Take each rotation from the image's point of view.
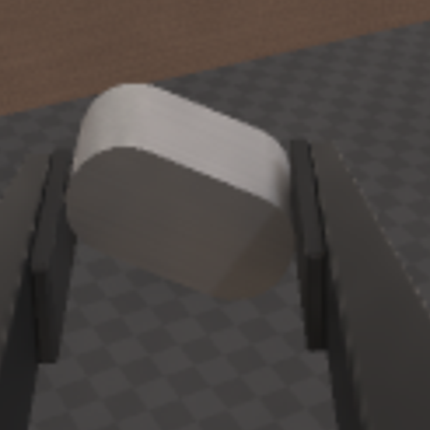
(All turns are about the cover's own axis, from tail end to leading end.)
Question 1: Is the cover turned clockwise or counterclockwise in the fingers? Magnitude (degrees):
clockwise, 26°
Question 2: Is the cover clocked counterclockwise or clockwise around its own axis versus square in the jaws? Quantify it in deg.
clockwise, 26°
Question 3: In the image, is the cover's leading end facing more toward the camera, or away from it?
away
